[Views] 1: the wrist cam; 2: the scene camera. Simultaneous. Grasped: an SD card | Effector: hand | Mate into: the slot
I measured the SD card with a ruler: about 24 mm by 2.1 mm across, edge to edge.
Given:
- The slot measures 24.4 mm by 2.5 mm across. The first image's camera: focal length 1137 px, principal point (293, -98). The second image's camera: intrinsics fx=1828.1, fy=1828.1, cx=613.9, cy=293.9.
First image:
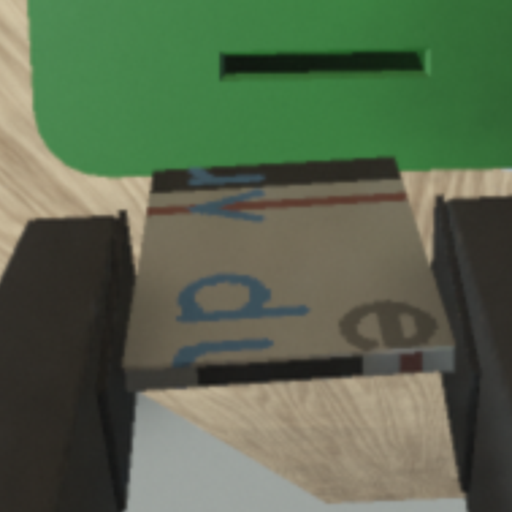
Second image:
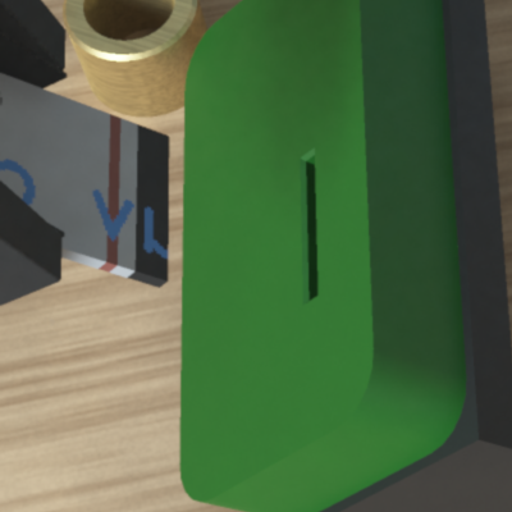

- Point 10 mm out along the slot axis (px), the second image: (253, 205)
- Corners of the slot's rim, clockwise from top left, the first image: (224, 56), (425, 52), (425, 72), (225, 76)
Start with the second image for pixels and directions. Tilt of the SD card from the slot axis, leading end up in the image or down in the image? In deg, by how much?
0 deg
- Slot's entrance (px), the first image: (325, 64)
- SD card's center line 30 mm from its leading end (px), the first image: (289, 353)
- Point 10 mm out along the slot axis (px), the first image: (331, 96)
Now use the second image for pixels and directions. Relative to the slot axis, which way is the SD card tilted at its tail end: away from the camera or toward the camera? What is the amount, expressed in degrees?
Away, 1 deg
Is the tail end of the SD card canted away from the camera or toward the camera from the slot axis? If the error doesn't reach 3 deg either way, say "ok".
ok
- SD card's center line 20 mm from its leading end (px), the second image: (33, 165)
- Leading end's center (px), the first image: (274, 172)
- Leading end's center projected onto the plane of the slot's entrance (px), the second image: (315, 260)
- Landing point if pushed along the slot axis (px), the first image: (269, 76)
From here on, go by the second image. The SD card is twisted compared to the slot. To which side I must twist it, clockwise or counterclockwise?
Clockwise
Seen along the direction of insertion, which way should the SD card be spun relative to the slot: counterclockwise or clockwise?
It should be spun clockwise.
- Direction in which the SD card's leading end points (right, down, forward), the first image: [-0.05, -0.21, 0.98]
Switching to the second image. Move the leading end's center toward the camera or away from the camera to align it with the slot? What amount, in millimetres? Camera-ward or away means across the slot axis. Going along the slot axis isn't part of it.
Away, 5.1 mm
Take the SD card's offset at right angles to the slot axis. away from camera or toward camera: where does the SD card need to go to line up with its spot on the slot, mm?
away from camera, 5.1 mm
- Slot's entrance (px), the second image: (308, 225)
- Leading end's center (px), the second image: (165, 210)
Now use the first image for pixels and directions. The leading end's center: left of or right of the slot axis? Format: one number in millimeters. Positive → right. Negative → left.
-7.0
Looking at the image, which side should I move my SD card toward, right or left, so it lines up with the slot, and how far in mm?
Right, 7.0 mm
